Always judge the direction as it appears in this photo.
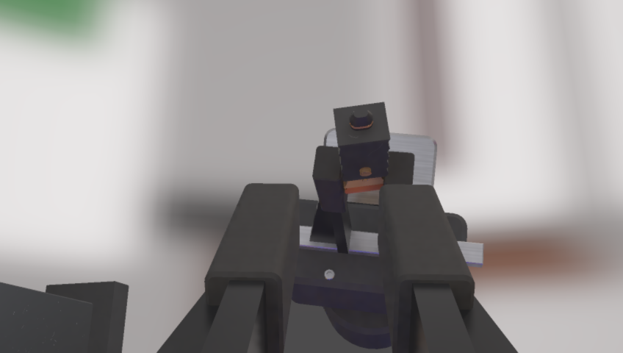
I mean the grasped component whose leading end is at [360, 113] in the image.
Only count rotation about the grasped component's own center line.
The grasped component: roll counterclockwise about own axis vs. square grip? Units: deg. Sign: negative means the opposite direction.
13
